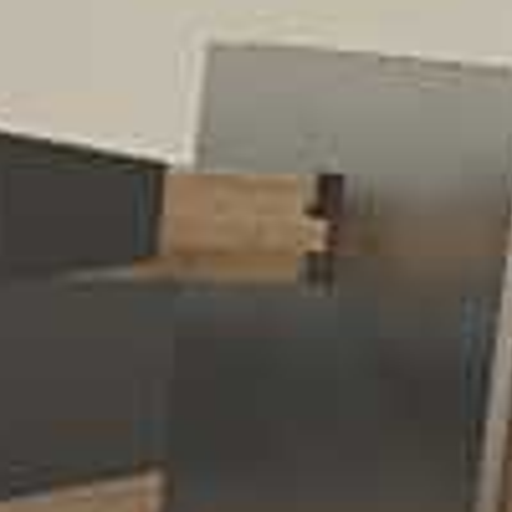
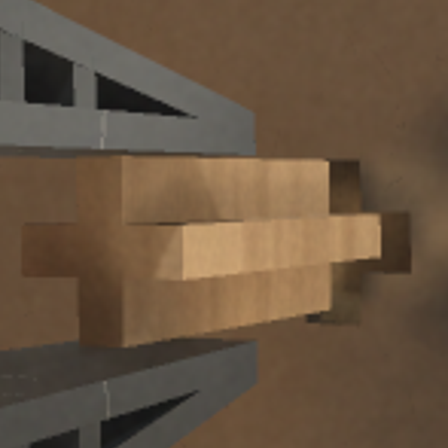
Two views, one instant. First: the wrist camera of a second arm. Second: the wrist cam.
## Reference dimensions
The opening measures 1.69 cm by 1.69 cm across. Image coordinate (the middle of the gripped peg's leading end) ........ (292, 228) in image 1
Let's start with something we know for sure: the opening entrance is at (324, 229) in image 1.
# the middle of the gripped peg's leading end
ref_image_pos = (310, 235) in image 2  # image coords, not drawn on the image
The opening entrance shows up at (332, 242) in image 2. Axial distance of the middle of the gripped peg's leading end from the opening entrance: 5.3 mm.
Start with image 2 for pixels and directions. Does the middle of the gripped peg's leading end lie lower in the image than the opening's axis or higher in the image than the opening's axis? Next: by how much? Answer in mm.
1 mm higher

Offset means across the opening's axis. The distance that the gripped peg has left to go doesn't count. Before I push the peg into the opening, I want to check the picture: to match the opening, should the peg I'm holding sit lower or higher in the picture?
lower

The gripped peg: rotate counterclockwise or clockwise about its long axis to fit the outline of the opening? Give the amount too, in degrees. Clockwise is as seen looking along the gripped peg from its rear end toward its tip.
0 degrees
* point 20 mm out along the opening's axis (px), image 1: (215, 225)
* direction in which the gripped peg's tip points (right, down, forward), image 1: [0.66, 0.02, 0.75]
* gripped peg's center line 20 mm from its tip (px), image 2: (218, 242)
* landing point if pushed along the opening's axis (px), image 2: (331, 233)
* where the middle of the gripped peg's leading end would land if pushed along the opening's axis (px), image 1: (320, 229)
